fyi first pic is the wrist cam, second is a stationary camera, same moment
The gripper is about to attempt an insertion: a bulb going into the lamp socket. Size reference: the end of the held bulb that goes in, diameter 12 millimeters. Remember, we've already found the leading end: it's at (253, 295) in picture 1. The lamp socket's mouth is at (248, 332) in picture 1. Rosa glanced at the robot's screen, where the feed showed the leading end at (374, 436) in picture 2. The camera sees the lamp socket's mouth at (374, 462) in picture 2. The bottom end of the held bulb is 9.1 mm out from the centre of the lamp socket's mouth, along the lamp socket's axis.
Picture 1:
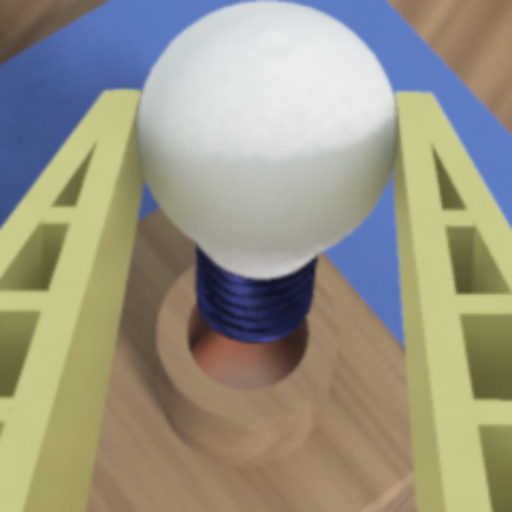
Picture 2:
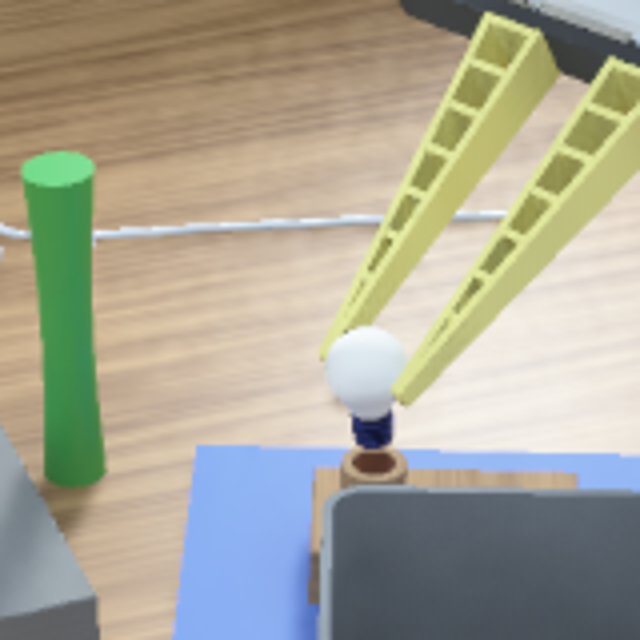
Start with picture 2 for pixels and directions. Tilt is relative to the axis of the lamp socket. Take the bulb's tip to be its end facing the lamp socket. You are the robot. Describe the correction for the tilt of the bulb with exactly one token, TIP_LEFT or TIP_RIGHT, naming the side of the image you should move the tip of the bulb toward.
TIP_LEFT
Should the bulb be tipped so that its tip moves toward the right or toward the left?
Its tip should move toward the left.
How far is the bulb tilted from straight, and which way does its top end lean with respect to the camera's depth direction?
7.6 degrees, top end toward the camera
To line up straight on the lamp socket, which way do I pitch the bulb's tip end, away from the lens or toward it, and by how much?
Toward the lens, 7.6°
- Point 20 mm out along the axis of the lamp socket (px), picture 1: (254, 250)
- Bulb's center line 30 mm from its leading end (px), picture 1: (270, 102)
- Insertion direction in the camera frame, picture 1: [-0.07, 0.50, 0.86]
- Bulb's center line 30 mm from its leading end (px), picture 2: (365, 357)
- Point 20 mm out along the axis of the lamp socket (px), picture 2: (376, 405)
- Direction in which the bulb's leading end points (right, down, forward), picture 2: [0.23, 0.71, 0.66]
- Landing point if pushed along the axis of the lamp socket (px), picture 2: (373, 462)
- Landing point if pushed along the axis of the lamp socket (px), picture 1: (250, 330)
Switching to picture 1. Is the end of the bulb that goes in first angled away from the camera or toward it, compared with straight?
toward
